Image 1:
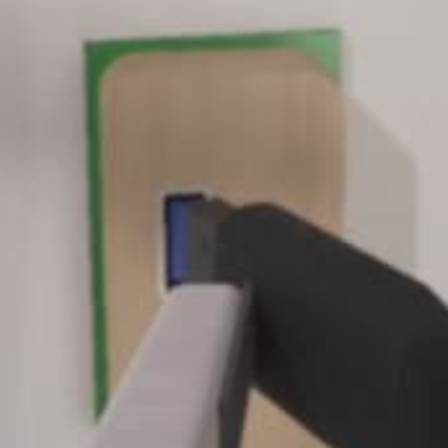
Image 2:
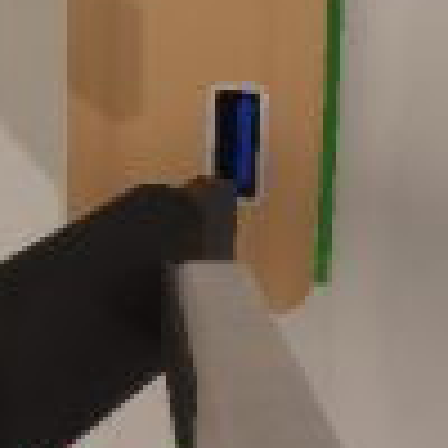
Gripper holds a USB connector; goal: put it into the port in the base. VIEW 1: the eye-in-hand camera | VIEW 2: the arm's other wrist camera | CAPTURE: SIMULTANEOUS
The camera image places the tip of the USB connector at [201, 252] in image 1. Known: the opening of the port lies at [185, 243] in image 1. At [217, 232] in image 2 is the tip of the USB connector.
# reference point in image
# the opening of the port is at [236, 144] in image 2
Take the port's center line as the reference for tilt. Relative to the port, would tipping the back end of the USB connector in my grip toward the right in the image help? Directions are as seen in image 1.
No
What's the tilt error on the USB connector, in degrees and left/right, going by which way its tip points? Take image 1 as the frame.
20° left
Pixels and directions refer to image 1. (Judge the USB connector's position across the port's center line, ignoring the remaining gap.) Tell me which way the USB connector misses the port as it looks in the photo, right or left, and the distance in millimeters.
Right, 1.5 millimeters
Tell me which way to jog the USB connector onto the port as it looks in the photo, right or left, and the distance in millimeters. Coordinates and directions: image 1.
Left, 1.5 millimeters
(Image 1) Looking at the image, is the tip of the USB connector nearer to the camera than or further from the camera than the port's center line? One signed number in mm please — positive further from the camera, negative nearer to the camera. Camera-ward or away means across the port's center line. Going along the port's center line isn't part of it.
-4.4
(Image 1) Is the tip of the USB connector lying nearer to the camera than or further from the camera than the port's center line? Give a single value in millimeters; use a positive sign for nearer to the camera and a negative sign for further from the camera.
4.4
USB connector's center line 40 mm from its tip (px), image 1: [402, 385]
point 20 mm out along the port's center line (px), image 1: [199, 303]
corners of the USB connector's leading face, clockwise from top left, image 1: [180, 201], [219, 195], [221, 301], [183, 309]
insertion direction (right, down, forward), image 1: [-0.21, -0.18, 0.96]
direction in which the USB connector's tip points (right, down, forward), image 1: [-0.53, -0.15, 0.83]
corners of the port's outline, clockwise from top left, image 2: [215, 89], [260, 91], [256, 198], [212, 196]
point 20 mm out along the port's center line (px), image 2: [221, 199]
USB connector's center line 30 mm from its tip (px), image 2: [68, 334]
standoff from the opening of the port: 16.9 mm
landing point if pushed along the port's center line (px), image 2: [230, 183]
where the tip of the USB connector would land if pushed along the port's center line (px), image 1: [189, 206]
